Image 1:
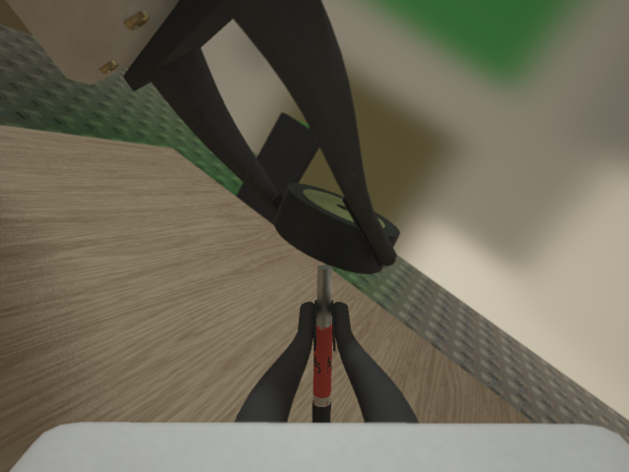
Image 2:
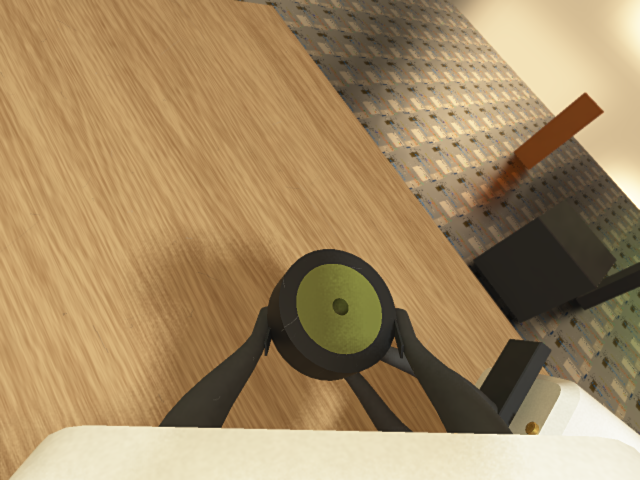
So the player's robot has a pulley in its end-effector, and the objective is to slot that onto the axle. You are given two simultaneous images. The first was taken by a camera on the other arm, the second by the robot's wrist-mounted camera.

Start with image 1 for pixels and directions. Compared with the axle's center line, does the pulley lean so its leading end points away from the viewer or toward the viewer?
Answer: Away
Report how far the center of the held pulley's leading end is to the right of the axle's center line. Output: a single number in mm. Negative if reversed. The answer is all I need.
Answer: 0.9
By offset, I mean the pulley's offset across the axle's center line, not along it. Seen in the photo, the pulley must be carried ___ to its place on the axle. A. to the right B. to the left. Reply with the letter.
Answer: B
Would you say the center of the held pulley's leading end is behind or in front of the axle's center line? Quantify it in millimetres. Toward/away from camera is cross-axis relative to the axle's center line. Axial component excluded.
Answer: In front, 1.1 mm
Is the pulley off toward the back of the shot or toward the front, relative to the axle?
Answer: Toward the front
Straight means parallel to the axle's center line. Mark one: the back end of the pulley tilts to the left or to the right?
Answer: right
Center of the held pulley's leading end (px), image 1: [328, 244]
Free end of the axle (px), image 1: [325, 267]
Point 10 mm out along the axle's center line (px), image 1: [325, 239]
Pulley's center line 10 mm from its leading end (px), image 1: [339, 218]
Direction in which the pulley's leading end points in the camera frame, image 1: [-0.38, 0.88, 0.27]
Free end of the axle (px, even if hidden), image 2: [317, 321]
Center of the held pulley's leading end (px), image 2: [323, 319]
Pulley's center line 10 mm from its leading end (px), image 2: [335, 310]
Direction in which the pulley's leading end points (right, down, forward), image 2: [-0.38, 0.45, 0.81]
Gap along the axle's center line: 8.3 mm
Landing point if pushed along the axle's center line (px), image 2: [321, 321]
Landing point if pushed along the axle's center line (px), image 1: [327, 268]
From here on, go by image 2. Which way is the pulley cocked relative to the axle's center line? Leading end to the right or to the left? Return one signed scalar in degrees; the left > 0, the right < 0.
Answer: 17
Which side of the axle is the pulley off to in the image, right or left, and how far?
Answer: Right, 1.5 mm
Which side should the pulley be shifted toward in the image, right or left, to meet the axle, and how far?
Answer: Left, 1.5 mm
